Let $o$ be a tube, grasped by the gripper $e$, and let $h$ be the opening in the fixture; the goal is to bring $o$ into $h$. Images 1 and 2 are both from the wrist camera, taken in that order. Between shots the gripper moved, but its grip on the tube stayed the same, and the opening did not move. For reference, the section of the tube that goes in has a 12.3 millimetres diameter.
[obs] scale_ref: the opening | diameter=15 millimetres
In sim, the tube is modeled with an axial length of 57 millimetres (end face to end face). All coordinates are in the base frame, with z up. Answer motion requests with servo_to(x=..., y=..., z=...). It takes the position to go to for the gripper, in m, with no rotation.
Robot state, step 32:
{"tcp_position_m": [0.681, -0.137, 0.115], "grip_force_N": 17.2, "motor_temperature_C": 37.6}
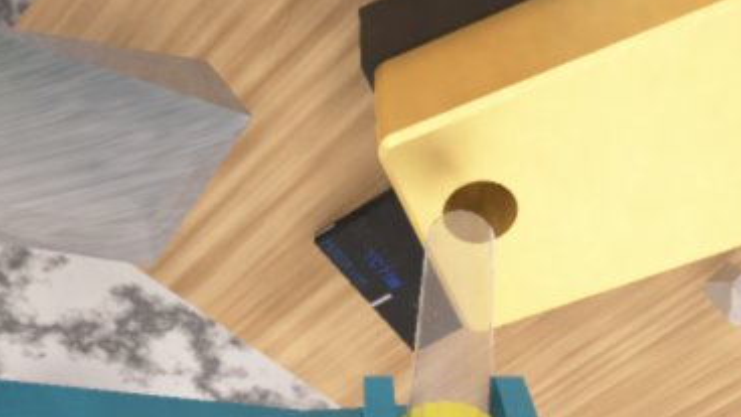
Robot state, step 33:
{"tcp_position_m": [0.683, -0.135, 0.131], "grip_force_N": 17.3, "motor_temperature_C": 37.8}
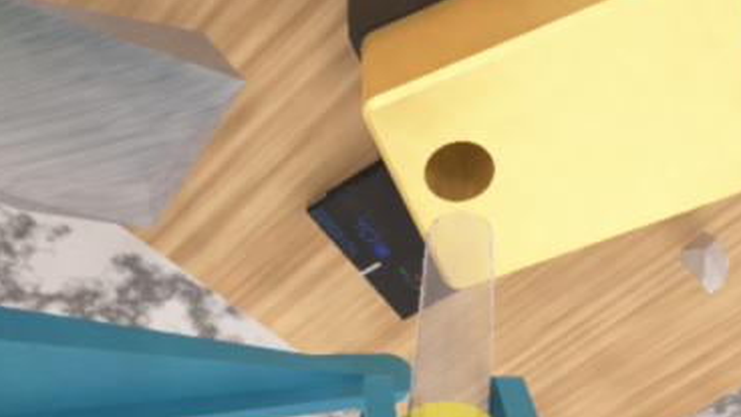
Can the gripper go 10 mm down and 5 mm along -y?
servo_to(x=0.683, y=-0.140, z=0.121)

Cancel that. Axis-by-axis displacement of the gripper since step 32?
[0.002, 0.002, 0.016]

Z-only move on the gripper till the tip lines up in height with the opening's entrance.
servo_to(x=0.683, y=-0.135, z=0.102)
